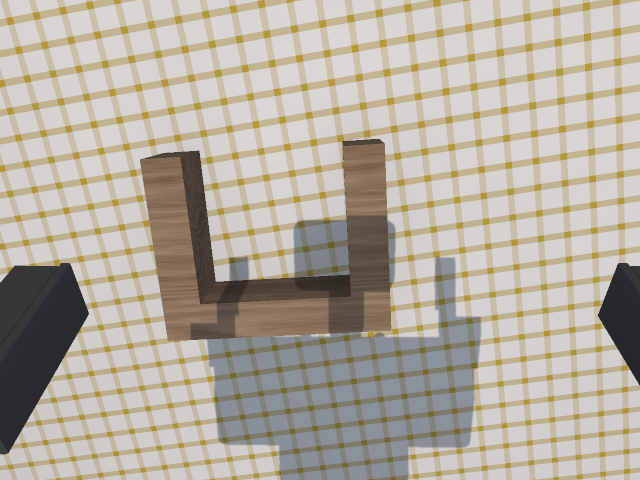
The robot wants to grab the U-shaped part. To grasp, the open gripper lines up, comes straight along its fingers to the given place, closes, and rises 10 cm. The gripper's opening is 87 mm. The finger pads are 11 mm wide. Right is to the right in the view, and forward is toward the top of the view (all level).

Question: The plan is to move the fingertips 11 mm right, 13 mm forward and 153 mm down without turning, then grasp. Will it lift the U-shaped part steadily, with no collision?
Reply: Yes.
